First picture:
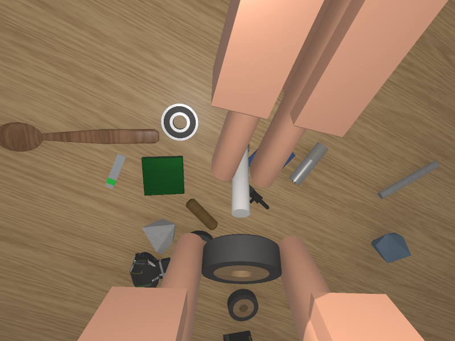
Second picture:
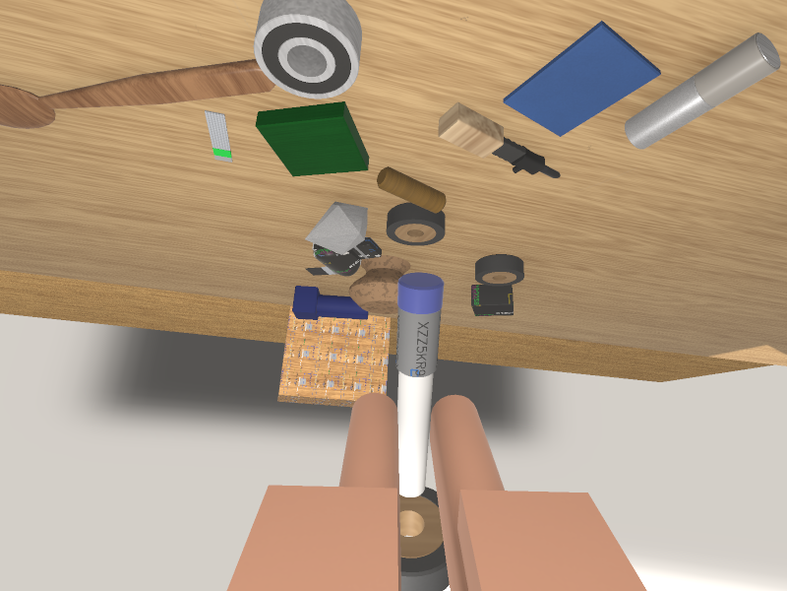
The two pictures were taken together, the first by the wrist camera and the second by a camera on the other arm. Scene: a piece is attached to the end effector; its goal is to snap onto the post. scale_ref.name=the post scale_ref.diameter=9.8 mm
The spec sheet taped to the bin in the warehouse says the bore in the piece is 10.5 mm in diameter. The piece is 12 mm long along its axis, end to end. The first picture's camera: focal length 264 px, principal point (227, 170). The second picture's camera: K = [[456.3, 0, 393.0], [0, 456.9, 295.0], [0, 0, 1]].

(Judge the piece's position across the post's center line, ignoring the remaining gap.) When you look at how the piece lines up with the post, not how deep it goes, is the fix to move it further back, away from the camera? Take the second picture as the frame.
No

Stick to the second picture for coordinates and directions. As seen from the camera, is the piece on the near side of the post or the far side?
far

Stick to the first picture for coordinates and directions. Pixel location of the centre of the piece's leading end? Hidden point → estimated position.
(241, 248)

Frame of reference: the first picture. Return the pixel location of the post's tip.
(240, 213)

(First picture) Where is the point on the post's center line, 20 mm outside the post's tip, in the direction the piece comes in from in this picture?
(241, 251)

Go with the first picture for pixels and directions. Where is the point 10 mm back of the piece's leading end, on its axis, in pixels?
(241, 269)

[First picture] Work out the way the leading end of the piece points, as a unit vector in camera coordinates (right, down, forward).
[0.02, -0.80, 0.60]

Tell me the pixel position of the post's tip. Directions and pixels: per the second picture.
(409, 485)

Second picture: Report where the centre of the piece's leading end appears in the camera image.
(408, 523)

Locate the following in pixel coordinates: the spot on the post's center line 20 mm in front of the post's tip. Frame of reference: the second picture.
(407, 530)

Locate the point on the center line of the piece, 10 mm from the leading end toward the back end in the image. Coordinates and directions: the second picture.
(407, 544)

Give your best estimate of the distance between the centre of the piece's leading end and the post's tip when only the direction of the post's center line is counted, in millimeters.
18 mm

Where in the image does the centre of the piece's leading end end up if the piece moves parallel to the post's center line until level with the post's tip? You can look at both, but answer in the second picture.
(411, 482)

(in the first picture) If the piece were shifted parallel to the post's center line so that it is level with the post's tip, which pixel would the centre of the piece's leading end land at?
(240, 214)

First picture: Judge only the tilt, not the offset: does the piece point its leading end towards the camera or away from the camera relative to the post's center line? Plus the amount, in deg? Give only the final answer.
0°
